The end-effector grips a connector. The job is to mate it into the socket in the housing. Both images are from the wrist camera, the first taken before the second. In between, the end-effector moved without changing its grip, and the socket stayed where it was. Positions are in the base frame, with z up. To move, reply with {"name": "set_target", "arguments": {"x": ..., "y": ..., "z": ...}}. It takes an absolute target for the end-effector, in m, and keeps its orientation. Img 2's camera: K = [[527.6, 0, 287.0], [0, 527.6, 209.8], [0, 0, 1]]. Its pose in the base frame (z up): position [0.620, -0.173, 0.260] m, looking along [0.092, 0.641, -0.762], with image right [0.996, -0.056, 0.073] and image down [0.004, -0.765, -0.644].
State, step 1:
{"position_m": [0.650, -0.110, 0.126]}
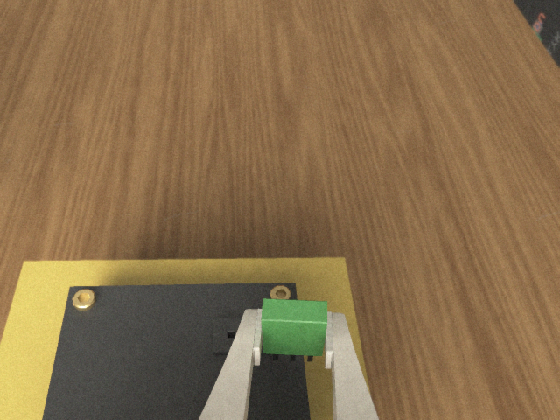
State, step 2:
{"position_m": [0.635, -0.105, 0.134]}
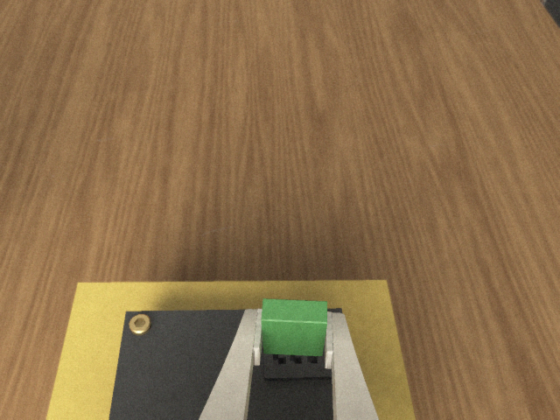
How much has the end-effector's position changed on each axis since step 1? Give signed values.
[-0.015, 0.005, 0.008]
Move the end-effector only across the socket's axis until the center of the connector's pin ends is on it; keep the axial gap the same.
{"name": "set_target", "arguments": {"x": 0.638, "y": -0.102, "z": 0.134}}
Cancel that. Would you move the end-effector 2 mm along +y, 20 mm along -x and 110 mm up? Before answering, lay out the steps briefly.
Now at [0.635, -0.105, 0.134]
Move by [-0.020, 0.002, 0.110]
x: 0.635 - 0.020 = 0.615
y: -0.105 + 0.002 = -0.103
z: 0.134 + 0.110 = 0.244
Answer: {"name": "set_target", "arguments": {"x": 0.615, "y": -0.103, "z": 0.244}}
